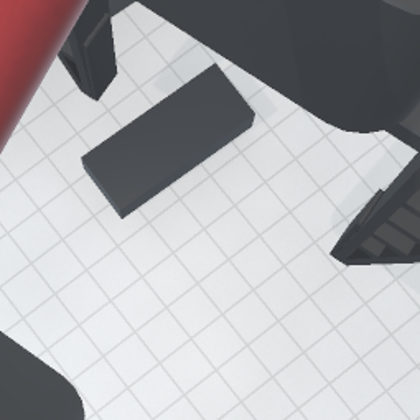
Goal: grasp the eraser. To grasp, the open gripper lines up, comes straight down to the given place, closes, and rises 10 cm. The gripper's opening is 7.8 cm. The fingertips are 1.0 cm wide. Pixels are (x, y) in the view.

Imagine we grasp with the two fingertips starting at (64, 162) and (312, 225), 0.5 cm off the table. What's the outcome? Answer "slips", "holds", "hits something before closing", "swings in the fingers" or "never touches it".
holds
